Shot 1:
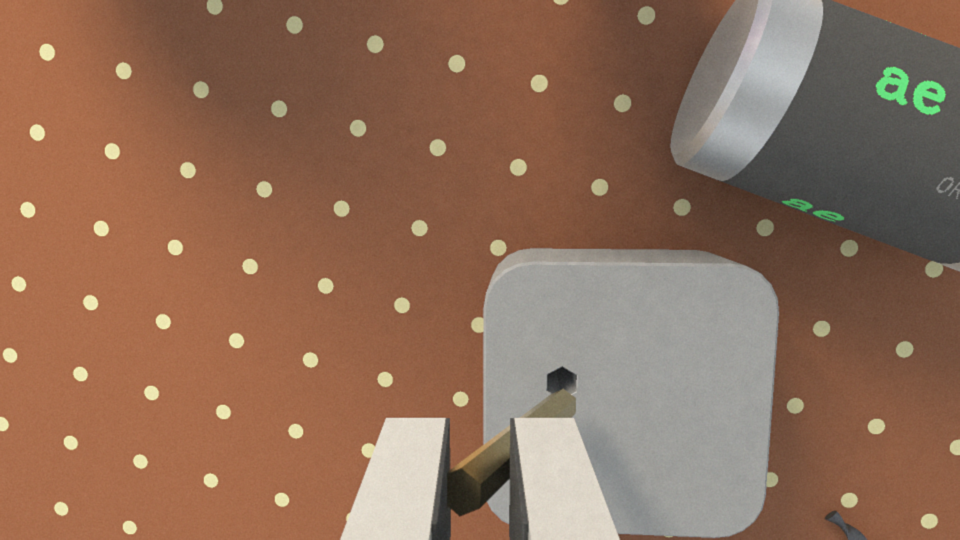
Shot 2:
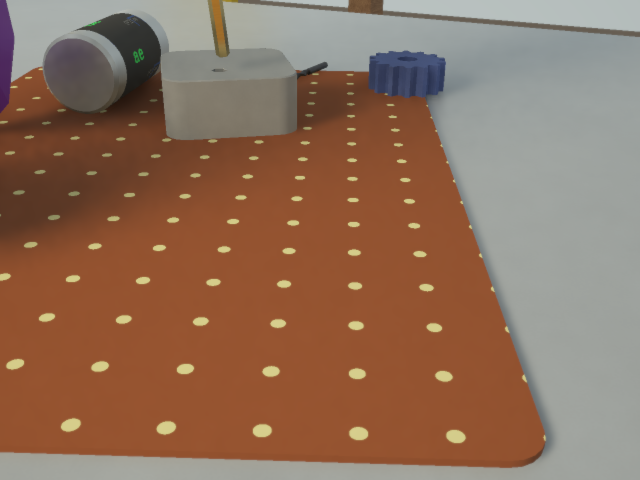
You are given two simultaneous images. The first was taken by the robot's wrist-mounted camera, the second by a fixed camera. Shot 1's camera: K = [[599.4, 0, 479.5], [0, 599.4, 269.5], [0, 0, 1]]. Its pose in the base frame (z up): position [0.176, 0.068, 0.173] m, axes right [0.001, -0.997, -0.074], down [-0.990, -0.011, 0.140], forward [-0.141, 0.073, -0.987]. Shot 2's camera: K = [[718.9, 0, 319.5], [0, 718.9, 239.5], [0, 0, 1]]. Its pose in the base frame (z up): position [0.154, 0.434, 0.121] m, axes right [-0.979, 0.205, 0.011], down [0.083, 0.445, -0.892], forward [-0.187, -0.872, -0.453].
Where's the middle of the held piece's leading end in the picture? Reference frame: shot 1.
(562, 404)
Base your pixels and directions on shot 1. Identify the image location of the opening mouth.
(561, 383)
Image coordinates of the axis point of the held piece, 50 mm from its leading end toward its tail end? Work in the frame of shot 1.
(477, 477)
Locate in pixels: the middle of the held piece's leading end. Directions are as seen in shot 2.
(222, 53)
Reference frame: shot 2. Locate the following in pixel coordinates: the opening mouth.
(219, 70)
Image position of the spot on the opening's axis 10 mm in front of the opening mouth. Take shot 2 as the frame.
(218, 50)
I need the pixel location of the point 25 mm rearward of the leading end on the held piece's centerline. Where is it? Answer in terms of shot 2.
(216, 9)
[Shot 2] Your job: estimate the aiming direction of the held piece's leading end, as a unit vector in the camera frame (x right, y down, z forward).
[0.03, 0.69, 0.73]
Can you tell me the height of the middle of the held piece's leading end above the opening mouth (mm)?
8.4 mm
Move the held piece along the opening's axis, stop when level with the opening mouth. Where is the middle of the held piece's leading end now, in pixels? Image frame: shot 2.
(223, 70)
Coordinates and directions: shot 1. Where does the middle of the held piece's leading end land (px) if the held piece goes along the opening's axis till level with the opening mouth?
(560, 391)
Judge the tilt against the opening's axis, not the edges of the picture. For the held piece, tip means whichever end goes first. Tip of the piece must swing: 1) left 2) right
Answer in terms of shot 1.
1
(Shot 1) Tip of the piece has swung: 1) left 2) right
2
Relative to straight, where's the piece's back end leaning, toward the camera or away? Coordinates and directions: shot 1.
It's leaning toward the camera.
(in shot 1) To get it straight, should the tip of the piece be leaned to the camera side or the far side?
Lean it 10° to the camera side.
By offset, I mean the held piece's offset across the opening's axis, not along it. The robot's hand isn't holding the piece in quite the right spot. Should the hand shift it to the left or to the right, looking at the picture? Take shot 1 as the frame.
It should shift it to the right.
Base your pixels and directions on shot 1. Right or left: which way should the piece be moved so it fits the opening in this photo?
right
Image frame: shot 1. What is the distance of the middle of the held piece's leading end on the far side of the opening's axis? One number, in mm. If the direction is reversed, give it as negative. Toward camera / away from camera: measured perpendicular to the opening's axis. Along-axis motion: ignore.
2.1
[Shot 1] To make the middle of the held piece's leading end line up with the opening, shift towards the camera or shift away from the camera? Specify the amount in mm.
Towards, 2.1 mm
